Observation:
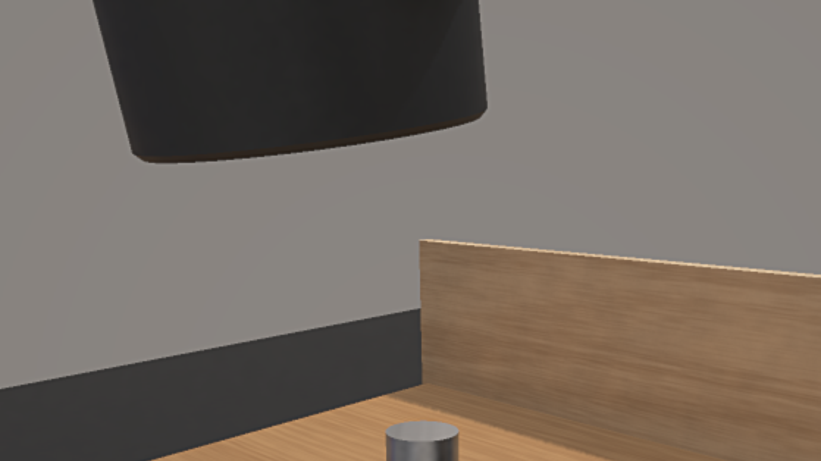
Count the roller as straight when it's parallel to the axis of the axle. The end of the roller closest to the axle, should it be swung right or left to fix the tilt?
It should be swung left.

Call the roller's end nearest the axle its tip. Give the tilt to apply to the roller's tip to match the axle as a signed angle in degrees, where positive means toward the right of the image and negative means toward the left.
-7°

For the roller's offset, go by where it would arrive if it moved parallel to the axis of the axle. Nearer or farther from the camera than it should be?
farther

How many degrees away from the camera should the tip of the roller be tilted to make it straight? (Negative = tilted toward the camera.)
-8°

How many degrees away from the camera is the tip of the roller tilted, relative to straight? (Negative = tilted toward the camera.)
8°

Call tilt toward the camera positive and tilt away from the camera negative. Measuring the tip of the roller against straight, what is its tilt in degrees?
-8°

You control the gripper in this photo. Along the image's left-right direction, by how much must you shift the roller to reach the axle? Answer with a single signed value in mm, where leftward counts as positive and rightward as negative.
-11.3 mm
